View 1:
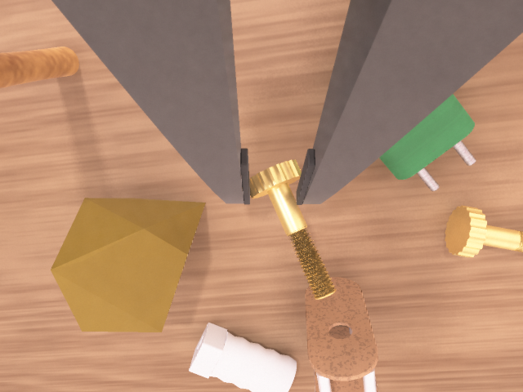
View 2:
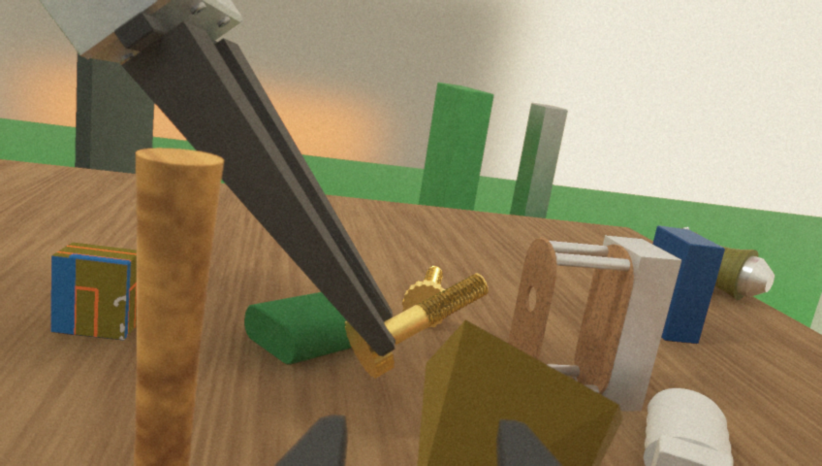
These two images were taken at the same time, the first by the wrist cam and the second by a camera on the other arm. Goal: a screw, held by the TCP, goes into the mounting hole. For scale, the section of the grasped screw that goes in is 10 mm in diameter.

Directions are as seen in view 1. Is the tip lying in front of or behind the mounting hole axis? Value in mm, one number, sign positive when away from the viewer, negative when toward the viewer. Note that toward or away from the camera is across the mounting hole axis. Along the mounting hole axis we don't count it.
-7
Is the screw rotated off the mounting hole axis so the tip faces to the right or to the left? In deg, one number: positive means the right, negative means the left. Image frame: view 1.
17
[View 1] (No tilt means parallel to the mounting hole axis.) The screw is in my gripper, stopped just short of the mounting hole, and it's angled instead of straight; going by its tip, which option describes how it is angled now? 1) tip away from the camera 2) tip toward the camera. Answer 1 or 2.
2
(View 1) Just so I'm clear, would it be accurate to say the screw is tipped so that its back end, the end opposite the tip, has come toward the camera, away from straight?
No
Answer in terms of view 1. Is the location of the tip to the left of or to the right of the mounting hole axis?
Left
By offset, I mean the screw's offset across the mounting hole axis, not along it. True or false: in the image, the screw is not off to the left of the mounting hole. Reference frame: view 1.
False
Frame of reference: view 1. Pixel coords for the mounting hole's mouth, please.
[340, 330]
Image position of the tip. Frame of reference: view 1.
[325, 295]
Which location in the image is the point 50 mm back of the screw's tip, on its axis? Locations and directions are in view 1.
[276, 185]
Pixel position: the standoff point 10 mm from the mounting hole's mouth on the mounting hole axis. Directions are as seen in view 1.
[338, 312]
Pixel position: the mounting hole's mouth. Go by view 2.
[530, 298]
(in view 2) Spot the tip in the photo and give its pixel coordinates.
[481, 283]
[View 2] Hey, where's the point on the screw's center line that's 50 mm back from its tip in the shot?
[375, 341]
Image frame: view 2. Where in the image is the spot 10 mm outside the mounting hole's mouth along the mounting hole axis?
[508, 297]
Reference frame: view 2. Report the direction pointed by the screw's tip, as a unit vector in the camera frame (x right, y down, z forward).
[0.83, -0.40, 0.37]
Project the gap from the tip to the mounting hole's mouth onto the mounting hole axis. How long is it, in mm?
25 mm
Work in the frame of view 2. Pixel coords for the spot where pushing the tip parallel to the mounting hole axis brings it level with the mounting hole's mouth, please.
[537, 287]
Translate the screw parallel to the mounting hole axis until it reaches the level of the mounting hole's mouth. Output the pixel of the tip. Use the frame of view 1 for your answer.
[331, 341]
